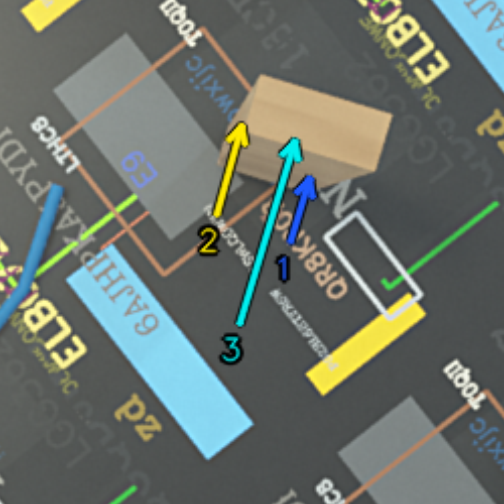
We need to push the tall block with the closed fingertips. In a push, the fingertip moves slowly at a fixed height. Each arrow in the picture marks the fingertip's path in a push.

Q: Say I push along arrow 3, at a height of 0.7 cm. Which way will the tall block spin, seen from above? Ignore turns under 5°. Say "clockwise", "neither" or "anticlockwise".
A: anticlockwise
